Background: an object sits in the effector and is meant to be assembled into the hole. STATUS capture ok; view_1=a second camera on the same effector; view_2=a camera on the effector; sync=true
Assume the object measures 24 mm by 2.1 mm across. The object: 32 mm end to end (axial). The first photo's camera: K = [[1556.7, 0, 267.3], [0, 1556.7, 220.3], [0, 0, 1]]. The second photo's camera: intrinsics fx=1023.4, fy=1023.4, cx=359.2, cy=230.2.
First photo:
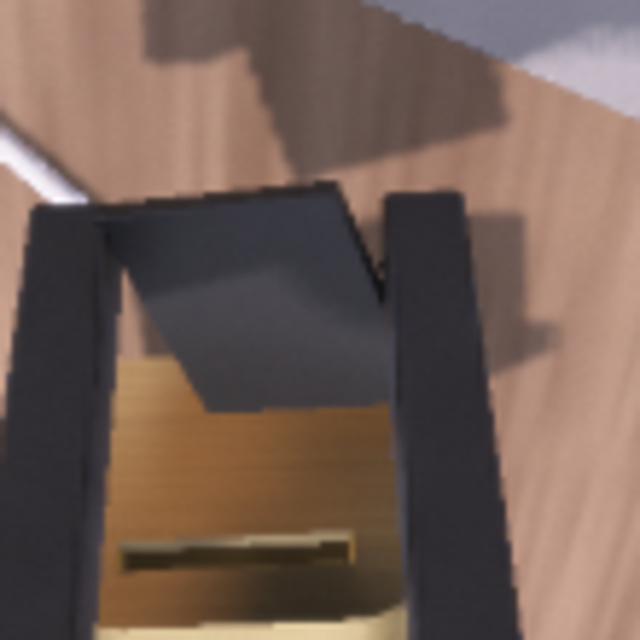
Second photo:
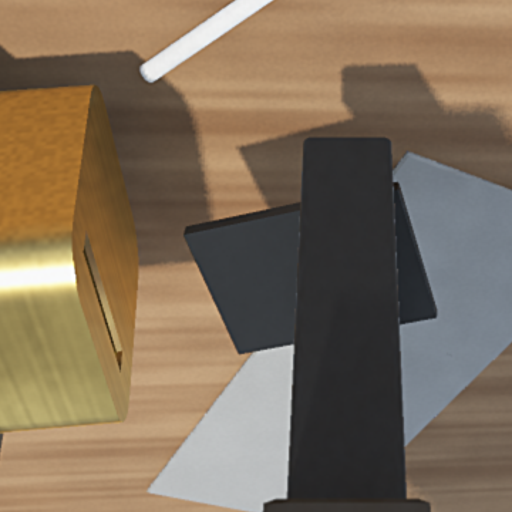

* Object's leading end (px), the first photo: [314, 401]
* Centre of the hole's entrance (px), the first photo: [234, 552]
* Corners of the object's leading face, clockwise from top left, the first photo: [212, 399], [425, 387], [423, 404], [208, 415]
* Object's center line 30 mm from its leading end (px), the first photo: [219, 213]
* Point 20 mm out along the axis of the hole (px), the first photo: [218, 429]
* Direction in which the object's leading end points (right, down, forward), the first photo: [0.32, 0.66, 0.68]
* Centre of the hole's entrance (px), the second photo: [104, 305]
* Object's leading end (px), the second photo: [212, 293]
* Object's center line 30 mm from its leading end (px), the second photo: [405, 254]
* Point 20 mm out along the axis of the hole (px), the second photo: [249, 293]
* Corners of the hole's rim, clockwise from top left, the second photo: [86, 237], [121, 351], [120, 366], [84, 252]
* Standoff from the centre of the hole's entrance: 14 mm
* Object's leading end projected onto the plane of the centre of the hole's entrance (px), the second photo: [121, 300]
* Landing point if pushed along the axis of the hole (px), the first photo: [320, 484]
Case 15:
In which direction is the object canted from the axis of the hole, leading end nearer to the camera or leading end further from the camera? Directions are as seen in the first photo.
Further
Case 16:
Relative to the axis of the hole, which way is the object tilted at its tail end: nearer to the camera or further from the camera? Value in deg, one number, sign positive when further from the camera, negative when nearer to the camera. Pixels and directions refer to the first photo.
-3.2
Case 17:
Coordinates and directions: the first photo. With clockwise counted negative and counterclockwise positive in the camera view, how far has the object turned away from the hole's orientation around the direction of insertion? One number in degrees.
-11.2°
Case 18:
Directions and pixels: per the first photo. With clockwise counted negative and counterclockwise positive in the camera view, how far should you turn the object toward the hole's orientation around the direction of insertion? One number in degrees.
+11.2°
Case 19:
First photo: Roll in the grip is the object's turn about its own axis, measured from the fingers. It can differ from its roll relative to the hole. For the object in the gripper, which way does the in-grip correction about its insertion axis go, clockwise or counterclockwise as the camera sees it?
counterclockwise
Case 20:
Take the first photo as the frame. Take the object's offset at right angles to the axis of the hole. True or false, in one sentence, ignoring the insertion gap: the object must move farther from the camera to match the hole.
False, it must not move farther from the camera.
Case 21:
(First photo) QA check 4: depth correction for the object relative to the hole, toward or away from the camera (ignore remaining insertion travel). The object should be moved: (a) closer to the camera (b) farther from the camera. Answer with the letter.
a
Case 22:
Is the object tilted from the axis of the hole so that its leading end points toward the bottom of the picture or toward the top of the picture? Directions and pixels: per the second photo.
Down
